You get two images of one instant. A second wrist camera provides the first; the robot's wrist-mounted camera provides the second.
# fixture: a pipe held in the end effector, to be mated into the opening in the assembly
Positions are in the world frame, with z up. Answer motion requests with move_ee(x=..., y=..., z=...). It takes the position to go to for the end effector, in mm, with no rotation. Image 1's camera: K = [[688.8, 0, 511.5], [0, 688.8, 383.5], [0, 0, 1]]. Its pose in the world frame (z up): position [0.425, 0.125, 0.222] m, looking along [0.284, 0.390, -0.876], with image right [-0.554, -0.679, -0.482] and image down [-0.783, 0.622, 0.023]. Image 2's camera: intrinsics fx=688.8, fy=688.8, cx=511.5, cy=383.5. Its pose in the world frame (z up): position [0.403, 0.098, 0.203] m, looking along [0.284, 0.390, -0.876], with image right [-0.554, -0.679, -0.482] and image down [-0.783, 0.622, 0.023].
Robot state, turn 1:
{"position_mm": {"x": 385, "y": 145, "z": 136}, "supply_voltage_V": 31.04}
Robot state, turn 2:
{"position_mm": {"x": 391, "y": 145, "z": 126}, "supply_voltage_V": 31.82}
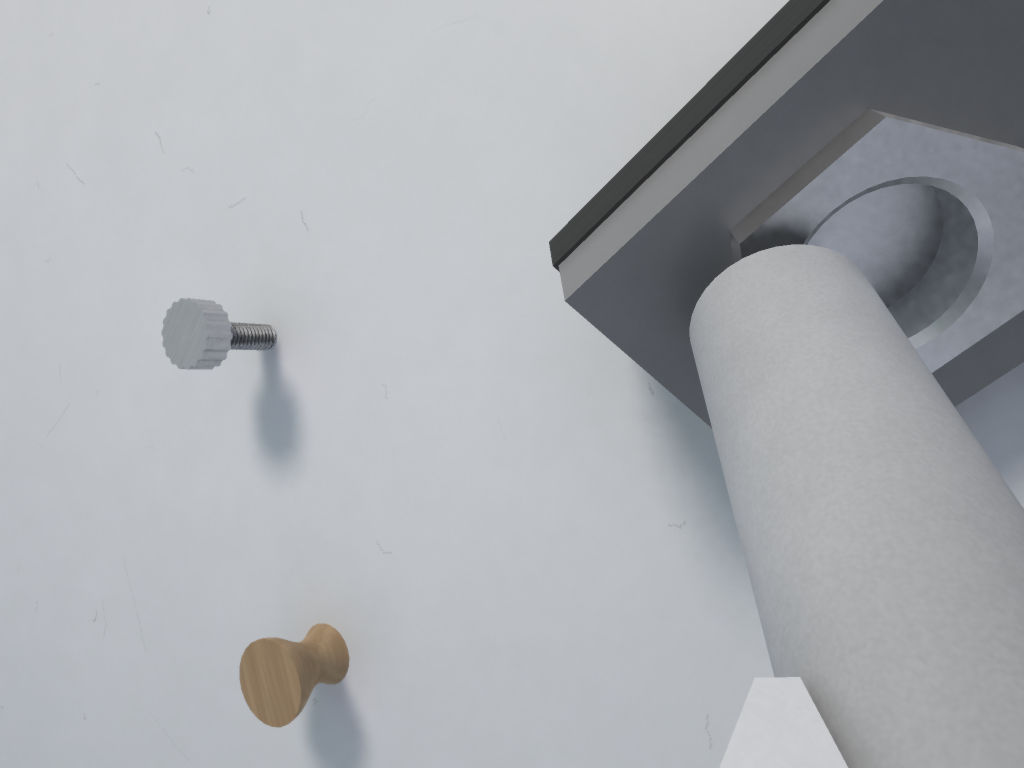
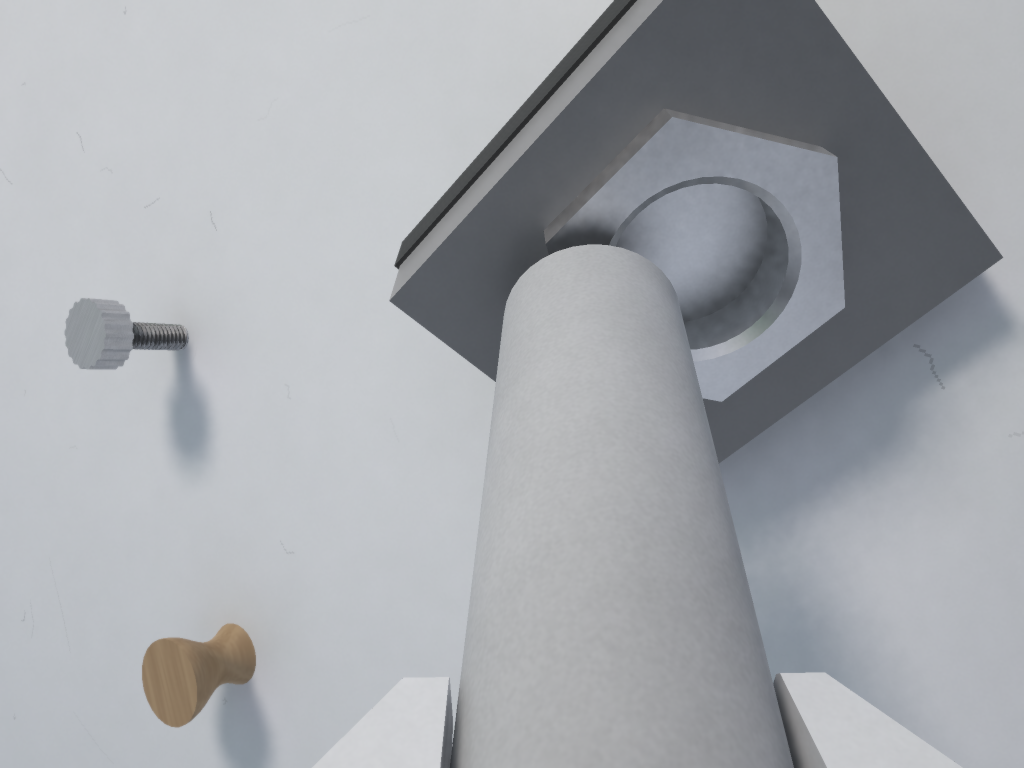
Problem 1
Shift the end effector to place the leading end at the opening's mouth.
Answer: move_ee(x=386, y=123, z=115)

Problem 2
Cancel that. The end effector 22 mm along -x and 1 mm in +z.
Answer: move_ee(x=369, y=145, z=127)

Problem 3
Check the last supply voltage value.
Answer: 31.82 V

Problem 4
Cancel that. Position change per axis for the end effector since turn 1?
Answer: {"x": 6, "y": 0, "z": -10}
